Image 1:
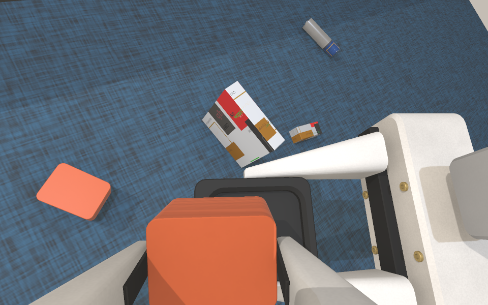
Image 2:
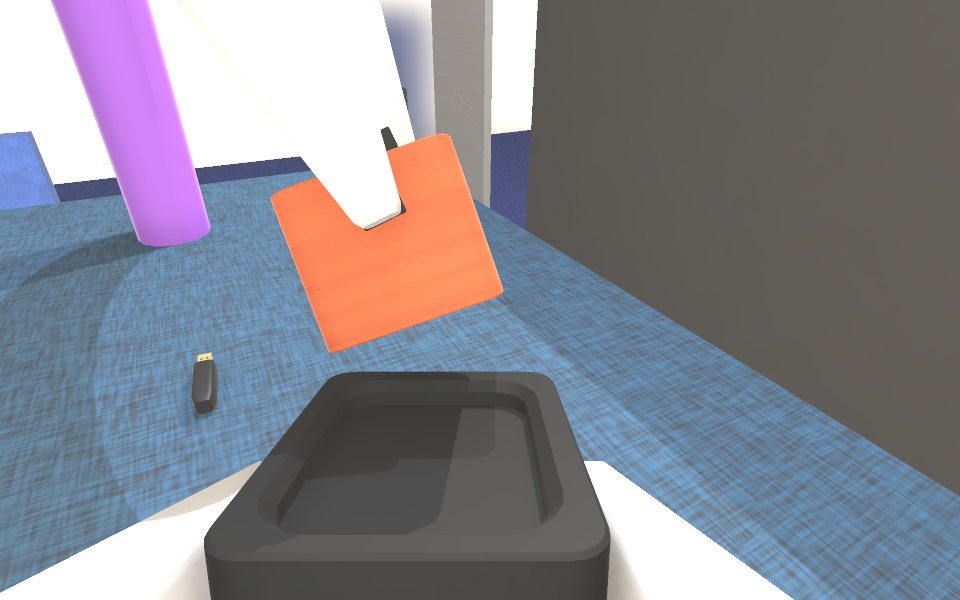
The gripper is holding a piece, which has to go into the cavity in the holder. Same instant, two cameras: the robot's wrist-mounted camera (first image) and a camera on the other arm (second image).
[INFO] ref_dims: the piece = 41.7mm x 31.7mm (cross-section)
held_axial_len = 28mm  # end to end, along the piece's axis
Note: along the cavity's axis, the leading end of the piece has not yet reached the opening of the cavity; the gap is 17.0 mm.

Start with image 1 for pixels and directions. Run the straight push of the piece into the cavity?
No. Tilt the piece's rear end 5.5 degrees right and 19.5 degrees up in the image, pivoting on its leading end. Move the piece 20.5 mm right. Then slide it straight in.

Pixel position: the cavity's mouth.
[258, 228]

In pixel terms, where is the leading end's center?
[218, 233]

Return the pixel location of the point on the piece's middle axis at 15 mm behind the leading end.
[215, 248]

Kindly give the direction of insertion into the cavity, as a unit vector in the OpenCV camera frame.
[-0.13, 0.27, 0.95]

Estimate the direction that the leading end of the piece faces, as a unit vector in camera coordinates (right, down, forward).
[-0.02, -0.06, 1.00]

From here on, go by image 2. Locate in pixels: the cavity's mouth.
[425, 435]

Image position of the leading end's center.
[428, 310]

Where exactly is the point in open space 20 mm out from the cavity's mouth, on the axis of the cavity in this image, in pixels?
[422, 322]

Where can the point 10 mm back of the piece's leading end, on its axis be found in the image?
[411, 264]

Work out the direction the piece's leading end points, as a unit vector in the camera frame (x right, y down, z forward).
[0.33, 0.94, 0.09]

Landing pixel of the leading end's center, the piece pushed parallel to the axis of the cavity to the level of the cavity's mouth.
[429, 389]

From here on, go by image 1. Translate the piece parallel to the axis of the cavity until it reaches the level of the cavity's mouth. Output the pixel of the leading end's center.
[217, 233]

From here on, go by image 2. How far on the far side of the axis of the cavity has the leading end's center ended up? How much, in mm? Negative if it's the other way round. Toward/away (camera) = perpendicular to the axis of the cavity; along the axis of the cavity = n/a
20.6

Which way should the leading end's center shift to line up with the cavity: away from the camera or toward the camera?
toward

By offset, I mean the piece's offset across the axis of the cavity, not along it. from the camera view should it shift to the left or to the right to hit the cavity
to the left

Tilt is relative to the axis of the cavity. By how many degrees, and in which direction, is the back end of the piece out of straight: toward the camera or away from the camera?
8.9°, away from the camera

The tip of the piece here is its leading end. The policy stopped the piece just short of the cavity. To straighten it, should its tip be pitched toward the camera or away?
Its tip should be pitched away from the camera.
